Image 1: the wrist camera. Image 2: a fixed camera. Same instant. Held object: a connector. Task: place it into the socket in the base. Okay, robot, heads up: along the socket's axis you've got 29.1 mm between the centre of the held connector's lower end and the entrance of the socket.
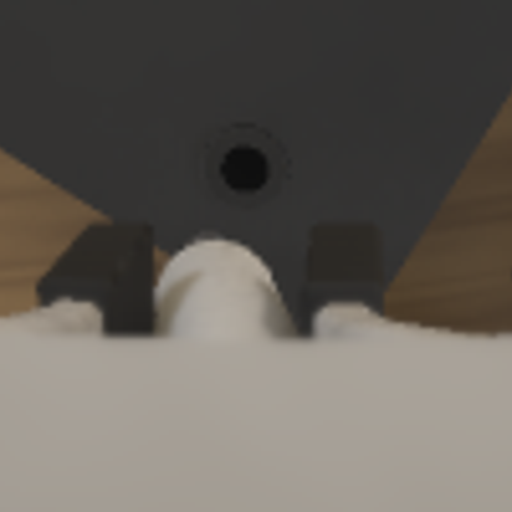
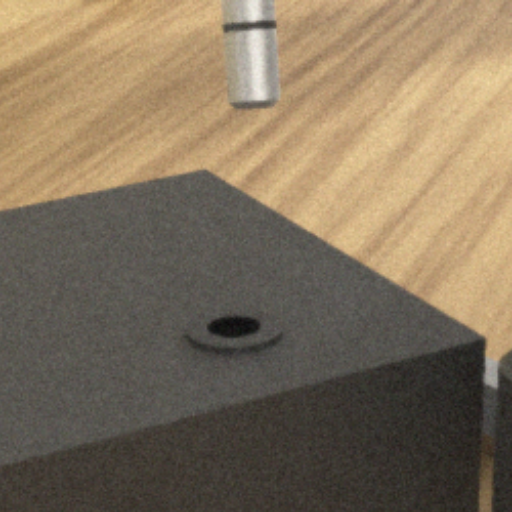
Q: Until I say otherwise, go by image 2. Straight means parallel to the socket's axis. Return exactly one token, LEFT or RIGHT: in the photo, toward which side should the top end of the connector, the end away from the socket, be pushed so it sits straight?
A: RIGHT

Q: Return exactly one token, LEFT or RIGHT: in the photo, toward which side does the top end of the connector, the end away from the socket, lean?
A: LEFT

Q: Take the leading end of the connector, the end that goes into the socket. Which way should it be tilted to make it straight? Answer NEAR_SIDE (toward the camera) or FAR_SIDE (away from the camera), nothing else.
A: FAR_SIDE

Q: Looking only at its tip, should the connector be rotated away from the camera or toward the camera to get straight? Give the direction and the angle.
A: Away from the camera, 17°

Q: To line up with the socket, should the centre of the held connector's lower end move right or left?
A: Left

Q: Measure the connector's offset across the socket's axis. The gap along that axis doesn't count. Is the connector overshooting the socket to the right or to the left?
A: right
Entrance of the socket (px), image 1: (244, 169)
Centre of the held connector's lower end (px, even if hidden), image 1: (208, 257)
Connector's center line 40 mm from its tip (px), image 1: (219, 317)
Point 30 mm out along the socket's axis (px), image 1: (202, 231)
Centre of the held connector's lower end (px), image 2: (254, 108)
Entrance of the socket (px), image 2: (234, 327)
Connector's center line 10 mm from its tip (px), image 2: (249, 22)
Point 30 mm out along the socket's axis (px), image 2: (226, 98)
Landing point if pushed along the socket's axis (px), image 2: (260, 331)
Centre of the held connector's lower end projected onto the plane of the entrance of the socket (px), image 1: (248, 194)
